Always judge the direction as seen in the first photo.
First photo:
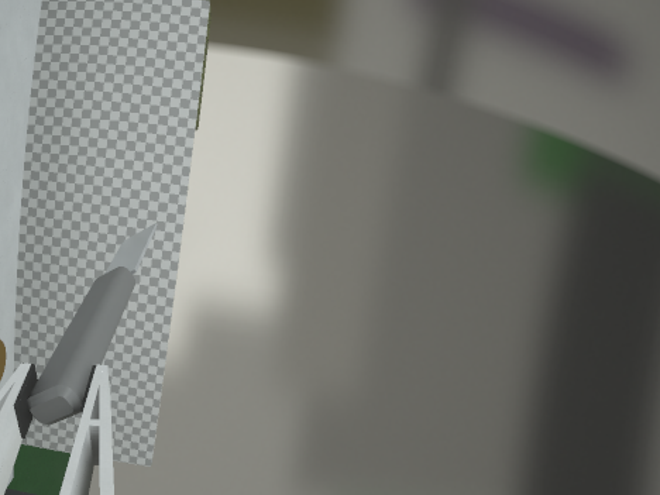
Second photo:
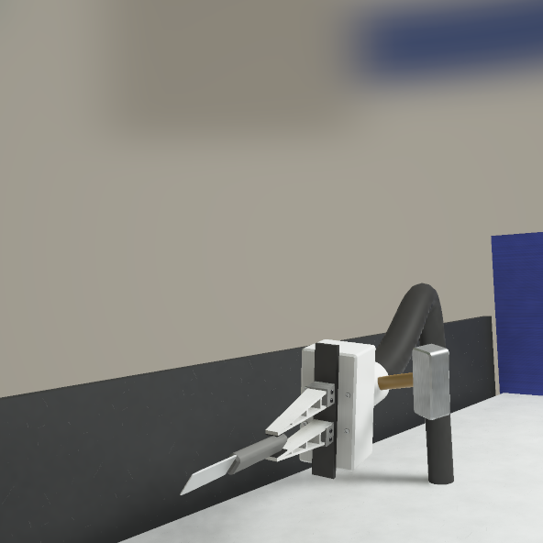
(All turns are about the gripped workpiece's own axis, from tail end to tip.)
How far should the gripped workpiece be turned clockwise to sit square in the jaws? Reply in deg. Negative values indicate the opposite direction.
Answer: 30.5
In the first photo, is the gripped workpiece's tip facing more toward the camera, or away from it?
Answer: away
